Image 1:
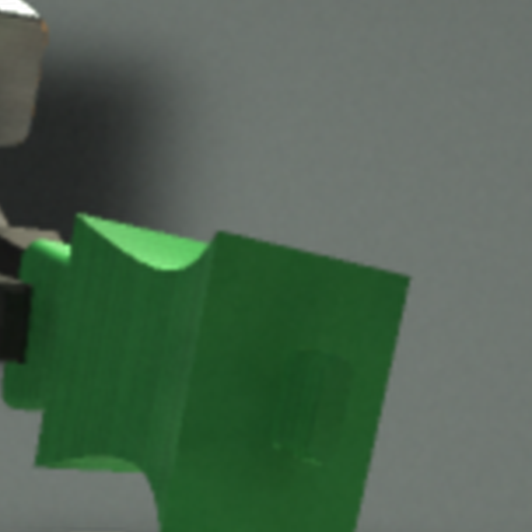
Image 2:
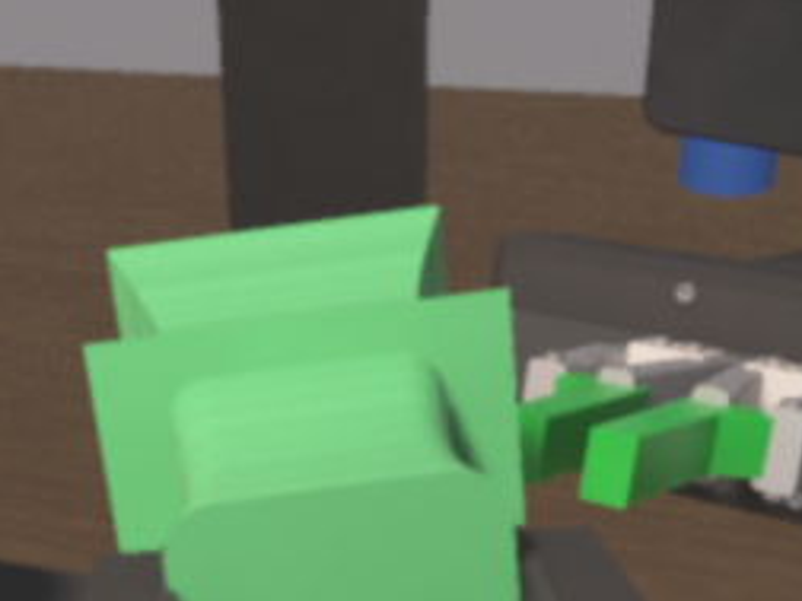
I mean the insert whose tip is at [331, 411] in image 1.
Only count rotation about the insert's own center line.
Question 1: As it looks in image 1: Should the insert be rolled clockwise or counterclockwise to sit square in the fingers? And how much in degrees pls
Counterclockwise, 4°

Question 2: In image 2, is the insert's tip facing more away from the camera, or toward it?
Away
